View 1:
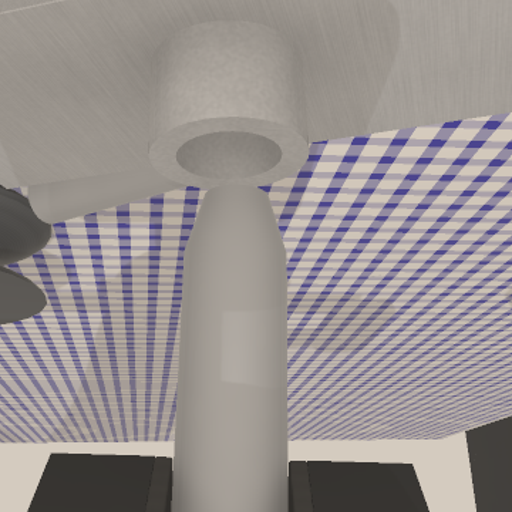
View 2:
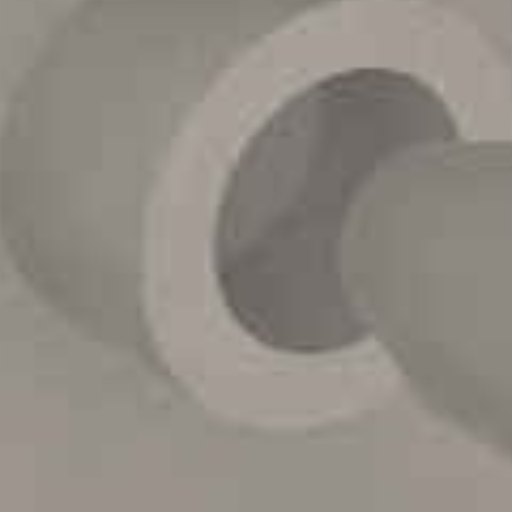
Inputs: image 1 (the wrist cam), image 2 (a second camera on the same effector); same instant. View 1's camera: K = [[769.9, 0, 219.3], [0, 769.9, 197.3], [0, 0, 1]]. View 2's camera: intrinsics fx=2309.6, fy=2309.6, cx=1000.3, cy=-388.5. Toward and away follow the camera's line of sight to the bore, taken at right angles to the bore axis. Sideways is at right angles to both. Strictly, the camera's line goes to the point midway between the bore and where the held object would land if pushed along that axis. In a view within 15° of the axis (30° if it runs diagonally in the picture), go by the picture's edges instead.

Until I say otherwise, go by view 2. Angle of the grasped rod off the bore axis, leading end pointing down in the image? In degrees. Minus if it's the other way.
-1

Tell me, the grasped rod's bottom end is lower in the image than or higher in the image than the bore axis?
Higher

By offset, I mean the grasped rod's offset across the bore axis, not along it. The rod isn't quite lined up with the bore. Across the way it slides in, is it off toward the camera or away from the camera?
toward

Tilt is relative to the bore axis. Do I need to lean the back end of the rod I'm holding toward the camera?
Yes.

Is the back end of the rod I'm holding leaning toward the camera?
No.
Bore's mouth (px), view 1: (228, 156)
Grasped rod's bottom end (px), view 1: (236, 197)
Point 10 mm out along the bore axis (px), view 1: (230, 215)
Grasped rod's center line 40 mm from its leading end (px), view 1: (230, 475)
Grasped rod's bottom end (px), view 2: (414, 228)
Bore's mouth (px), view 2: (345, 210)
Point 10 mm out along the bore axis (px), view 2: (448, 260)
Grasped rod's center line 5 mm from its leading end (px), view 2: (469, 257)
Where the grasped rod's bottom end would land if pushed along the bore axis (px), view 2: (342, 194)
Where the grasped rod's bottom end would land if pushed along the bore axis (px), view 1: (235, 156)
